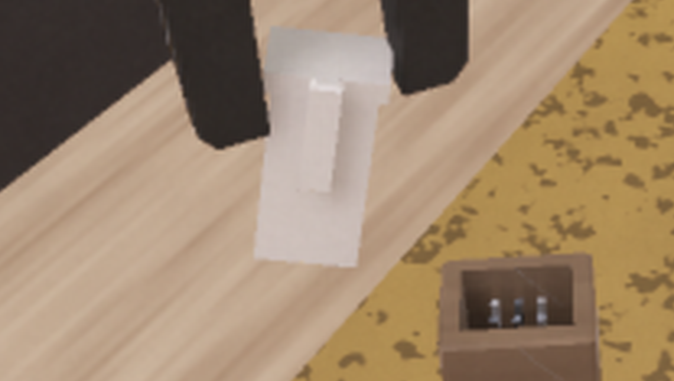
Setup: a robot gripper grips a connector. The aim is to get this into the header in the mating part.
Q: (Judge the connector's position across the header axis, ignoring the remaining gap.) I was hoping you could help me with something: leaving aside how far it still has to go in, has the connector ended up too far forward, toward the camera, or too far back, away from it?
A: back
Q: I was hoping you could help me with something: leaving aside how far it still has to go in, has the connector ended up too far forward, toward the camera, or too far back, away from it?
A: back
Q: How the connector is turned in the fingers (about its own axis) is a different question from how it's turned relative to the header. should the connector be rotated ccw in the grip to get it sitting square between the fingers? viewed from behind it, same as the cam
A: yes
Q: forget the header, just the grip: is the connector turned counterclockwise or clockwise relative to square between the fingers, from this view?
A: clockwise
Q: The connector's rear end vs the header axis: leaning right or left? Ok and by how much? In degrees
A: right, 14°
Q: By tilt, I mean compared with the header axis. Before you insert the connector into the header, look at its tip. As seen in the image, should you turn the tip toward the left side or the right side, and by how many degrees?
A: The right side, 14 degrees
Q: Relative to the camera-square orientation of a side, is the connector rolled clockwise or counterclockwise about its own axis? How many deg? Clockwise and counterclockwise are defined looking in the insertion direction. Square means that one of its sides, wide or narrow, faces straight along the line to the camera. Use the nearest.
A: counterclockwise, 1°
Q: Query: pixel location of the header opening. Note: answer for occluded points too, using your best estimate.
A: (516, 297)
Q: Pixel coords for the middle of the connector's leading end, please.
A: (307, 241)
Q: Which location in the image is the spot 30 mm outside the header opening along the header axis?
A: (483, 11)
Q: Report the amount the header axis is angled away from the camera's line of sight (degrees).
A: 46°
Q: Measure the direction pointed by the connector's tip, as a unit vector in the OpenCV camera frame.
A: [-0.15, 0.87, 0.47]
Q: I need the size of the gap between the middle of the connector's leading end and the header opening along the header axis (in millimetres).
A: 1.2 mm
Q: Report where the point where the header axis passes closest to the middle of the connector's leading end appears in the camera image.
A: (515, 286)
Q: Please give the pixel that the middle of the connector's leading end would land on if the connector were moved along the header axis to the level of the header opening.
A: (309, 251)
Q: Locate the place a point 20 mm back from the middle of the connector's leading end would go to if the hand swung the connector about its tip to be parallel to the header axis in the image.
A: (272, 62)
